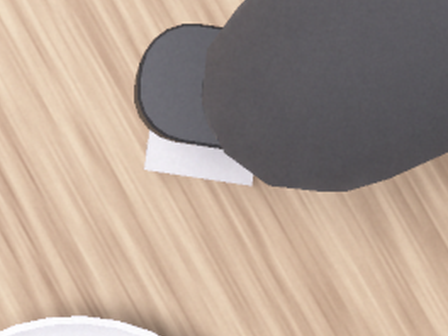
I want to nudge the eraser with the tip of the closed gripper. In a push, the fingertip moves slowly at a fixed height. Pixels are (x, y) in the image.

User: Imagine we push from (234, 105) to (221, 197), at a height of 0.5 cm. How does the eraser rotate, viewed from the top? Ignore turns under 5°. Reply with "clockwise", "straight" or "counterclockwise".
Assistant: clockwise

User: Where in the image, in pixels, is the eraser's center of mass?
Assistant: (200, 156)

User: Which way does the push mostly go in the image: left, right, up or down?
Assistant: down
